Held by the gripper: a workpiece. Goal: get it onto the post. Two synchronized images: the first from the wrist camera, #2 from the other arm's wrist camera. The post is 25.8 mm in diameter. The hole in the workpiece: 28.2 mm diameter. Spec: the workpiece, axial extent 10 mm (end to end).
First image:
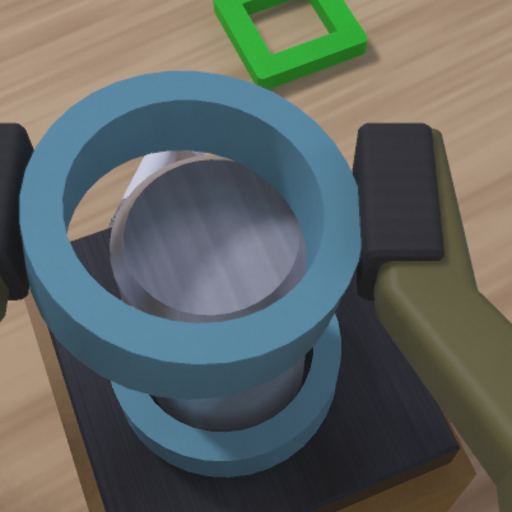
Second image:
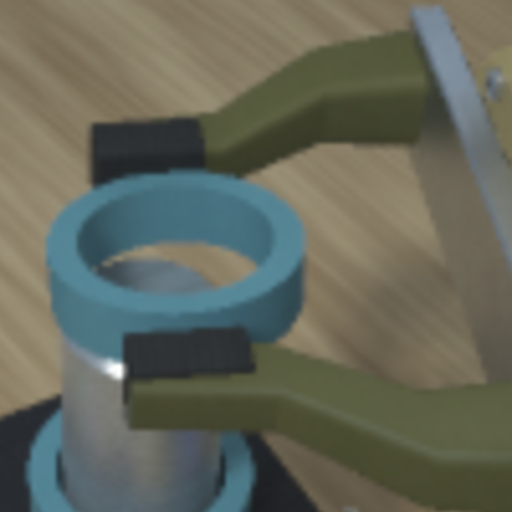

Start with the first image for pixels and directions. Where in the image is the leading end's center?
[188, 249]
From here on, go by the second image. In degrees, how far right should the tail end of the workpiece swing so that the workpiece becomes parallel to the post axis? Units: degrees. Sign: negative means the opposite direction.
4
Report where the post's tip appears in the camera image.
[145, 307]
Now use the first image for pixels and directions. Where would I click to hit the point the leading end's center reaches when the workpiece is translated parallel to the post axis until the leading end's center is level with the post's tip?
[191, 265]
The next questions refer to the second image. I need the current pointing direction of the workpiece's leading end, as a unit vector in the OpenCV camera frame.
[0.06, 0.70, 0.72]
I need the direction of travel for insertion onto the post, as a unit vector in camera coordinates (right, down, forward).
[0.00, 0.58, 0.82]
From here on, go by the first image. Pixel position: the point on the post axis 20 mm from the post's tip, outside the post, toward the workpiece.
[201, 143]
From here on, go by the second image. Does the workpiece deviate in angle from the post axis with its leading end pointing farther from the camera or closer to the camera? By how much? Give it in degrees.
Closer, 9 degrees
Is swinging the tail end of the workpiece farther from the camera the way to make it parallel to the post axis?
No
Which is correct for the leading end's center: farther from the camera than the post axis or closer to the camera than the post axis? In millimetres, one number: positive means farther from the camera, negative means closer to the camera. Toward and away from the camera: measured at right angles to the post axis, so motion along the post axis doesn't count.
-1.7
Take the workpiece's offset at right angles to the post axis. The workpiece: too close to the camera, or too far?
Too close
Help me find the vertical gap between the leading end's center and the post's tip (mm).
4.3 mm
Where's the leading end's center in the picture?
[177, 295]
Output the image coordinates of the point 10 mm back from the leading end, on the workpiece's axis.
[175, 238]
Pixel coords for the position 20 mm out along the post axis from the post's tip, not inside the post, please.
[148, 205]
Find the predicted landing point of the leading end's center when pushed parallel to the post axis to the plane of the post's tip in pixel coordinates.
[176, 316]
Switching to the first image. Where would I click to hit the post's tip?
[211, 233]
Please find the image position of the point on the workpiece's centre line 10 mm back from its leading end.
[196, 203]
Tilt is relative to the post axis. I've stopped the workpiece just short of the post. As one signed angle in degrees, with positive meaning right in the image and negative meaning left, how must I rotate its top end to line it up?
-9°
